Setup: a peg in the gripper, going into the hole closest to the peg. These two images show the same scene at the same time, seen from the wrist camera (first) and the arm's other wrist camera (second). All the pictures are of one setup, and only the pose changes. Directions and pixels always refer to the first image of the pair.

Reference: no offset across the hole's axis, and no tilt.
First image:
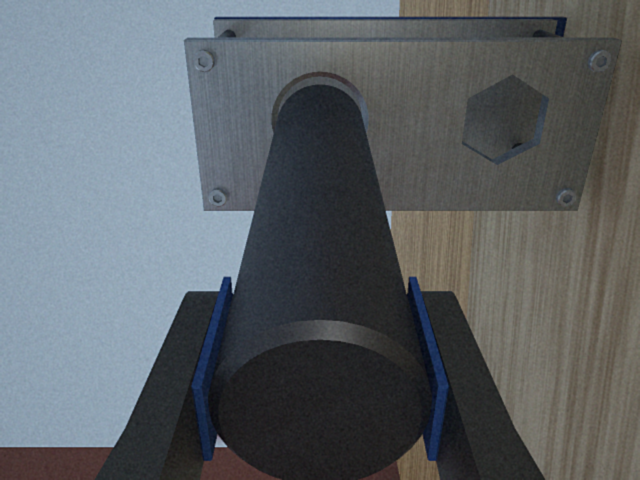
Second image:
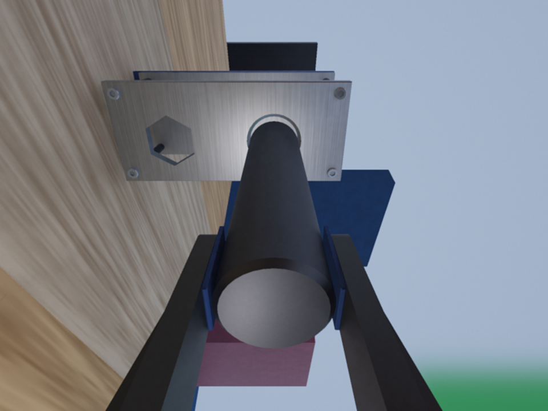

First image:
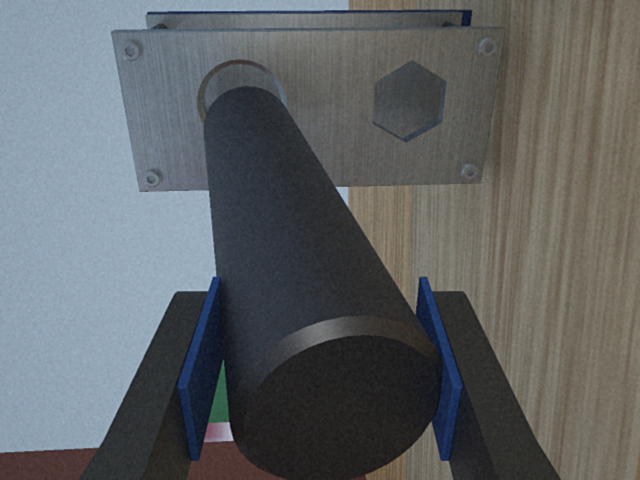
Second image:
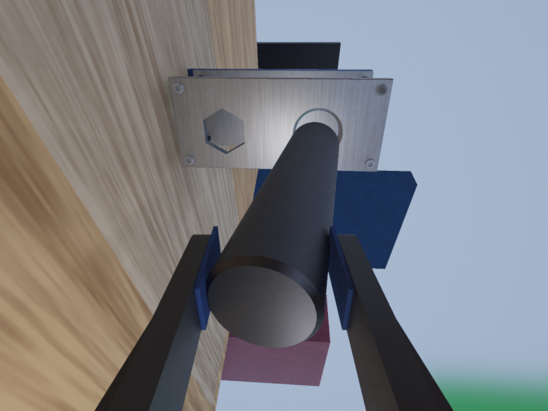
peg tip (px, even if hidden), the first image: (248, 129)
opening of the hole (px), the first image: (242, 105)

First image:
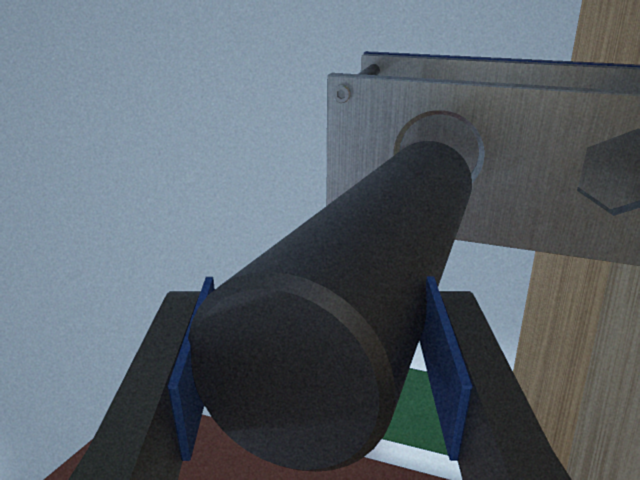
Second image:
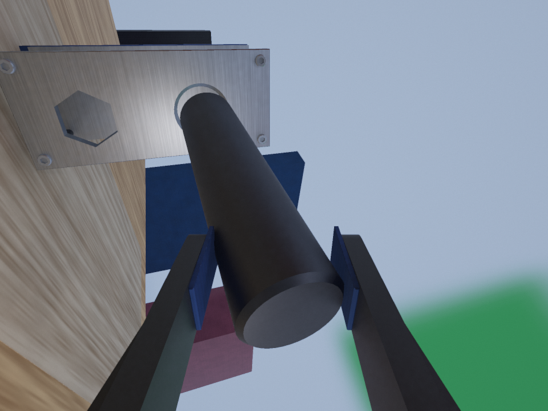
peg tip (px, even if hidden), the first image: (428, 183)
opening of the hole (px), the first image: (437, 155)
